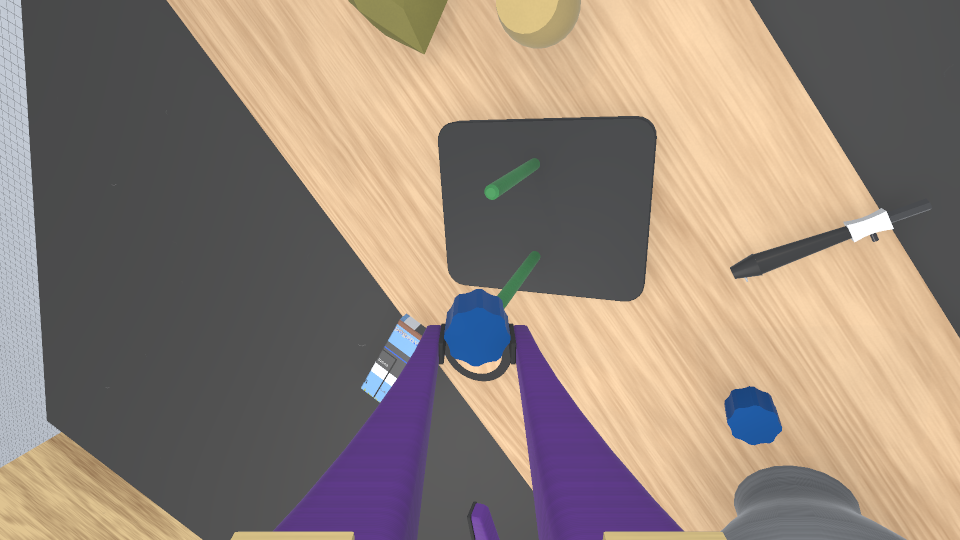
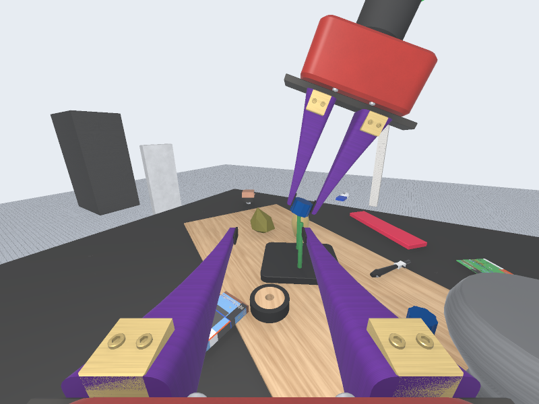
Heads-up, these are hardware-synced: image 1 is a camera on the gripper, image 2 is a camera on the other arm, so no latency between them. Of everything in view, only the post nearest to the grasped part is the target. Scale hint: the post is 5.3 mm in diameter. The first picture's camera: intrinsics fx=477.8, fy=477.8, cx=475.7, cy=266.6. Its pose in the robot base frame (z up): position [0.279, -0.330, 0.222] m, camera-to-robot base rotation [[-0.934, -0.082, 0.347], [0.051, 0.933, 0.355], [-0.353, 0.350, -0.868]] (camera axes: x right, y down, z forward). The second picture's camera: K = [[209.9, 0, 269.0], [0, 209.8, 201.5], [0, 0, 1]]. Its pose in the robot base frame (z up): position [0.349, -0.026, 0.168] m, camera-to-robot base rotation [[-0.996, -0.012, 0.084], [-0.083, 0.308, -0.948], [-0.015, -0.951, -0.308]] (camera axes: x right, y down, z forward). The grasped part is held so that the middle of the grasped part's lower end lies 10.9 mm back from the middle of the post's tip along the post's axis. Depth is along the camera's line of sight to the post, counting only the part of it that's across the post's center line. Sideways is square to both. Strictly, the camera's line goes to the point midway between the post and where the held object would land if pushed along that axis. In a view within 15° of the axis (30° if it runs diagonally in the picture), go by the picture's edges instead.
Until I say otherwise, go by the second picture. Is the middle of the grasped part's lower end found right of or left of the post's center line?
left
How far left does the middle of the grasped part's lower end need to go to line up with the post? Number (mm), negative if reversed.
-3.2
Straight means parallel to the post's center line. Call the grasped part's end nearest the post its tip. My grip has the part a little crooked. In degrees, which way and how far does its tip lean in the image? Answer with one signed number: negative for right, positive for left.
20.7°
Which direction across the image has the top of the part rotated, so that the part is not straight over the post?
Right
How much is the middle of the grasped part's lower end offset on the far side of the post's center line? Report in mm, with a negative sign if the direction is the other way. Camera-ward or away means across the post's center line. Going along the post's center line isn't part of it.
1.7
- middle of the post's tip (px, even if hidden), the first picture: (495, 309)
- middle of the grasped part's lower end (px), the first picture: (477, 316)
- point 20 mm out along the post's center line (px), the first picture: (476, 334)
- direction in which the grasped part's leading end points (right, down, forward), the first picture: [0.00, -0.35, 0.94]
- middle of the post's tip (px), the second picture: (301, 222)
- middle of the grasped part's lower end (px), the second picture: (298, 213)
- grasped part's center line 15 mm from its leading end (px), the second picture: (303, 201)
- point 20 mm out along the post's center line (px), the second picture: (301, 206)
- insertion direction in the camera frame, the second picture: [0.01, 0.95, 0.31]
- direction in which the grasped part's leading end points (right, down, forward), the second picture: [-0.34, 0.89, 0.31]
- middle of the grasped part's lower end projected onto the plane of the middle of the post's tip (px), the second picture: (298, 221)
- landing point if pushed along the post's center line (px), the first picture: (487, 303)
